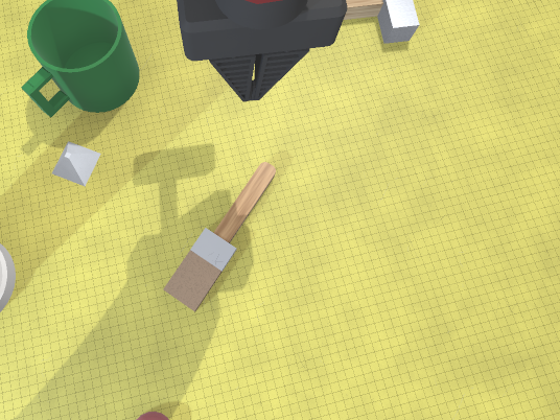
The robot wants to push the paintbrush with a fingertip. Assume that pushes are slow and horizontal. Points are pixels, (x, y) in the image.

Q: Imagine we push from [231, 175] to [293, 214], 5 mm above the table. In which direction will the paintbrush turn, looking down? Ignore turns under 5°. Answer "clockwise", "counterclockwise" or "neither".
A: clockwise

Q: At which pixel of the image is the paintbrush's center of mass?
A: [220, 240]
